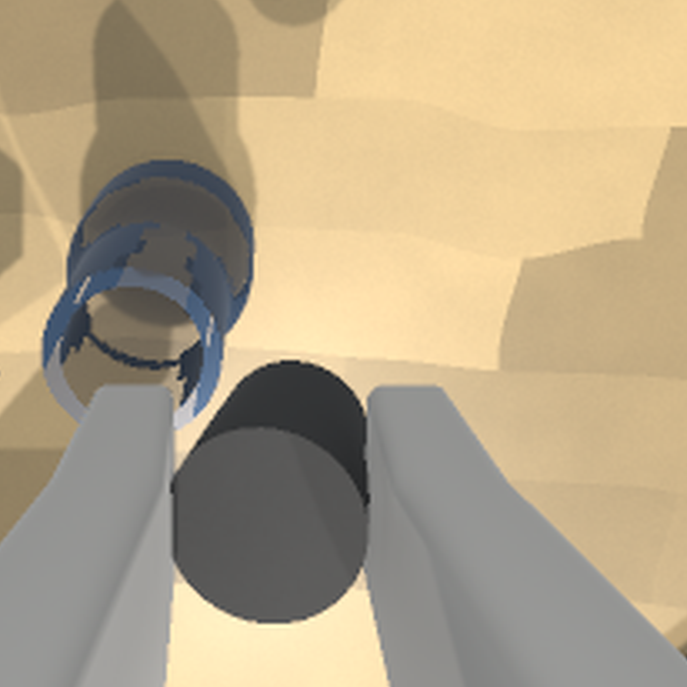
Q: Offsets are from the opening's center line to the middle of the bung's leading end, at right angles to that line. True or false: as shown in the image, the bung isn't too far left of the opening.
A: True
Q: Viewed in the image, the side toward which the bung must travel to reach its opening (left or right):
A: Left
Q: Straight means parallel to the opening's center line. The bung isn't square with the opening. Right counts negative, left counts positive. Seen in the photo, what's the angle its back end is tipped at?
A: 8°
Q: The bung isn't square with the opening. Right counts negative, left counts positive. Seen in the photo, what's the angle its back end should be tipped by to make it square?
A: -8°
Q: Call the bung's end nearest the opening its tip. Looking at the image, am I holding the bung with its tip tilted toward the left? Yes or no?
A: No
